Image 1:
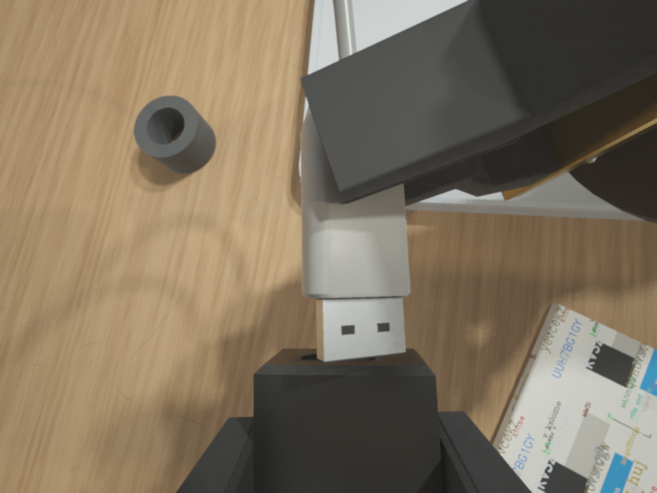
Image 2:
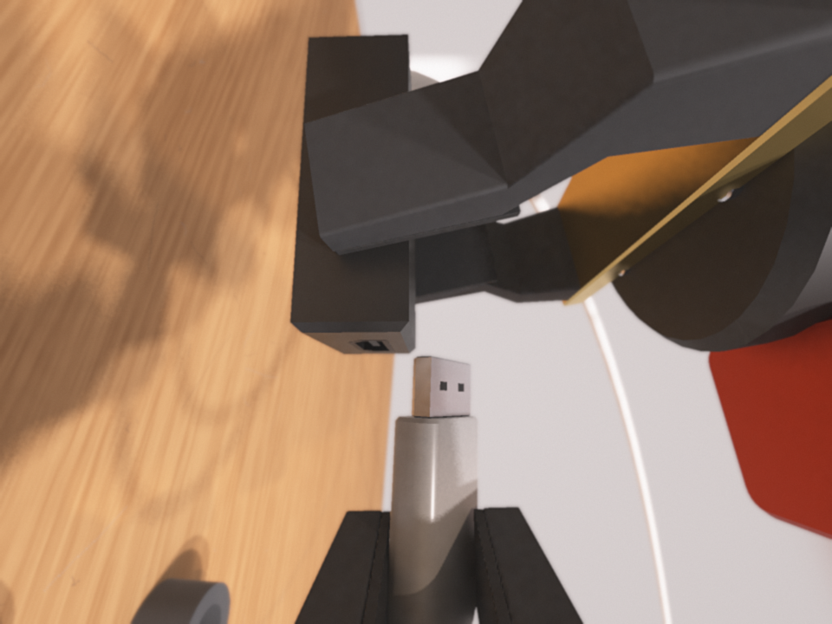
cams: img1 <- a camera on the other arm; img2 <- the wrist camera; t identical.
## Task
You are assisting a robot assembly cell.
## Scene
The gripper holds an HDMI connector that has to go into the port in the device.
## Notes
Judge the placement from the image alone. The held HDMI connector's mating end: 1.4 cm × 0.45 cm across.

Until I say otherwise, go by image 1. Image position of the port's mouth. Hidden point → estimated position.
x=338, y=357

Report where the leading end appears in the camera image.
x=360, y=355

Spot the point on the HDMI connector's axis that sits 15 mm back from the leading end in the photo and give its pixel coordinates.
x=356, y=259

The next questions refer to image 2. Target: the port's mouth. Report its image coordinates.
x=372, y=346

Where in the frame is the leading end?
x=440, y=360

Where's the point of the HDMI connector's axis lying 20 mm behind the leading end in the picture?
x=437, y=490

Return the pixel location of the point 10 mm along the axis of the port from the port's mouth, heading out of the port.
x=371, y=403

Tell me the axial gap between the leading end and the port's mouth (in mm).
3.0

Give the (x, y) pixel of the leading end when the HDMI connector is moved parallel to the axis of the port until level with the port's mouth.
x=440, y=342

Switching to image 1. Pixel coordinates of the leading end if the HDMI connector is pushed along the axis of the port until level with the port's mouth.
x=360, y=375

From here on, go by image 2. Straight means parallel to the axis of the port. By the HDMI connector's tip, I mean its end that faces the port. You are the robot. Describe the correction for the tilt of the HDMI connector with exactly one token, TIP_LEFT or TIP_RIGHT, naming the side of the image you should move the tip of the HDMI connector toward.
TIP_LEFT

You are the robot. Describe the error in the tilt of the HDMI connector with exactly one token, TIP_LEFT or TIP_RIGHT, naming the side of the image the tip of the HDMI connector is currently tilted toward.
TIP_RIGHT

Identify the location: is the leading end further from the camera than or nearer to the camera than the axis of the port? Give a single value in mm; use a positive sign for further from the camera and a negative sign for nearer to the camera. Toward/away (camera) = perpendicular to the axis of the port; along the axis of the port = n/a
-5.2

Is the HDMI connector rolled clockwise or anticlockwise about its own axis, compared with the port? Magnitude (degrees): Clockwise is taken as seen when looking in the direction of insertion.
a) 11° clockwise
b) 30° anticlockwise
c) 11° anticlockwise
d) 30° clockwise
b

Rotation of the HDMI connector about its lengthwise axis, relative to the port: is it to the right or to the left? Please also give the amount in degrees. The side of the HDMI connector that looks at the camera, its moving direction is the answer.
30° left

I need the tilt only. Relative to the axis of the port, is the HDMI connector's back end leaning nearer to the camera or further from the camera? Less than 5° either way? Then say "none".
none
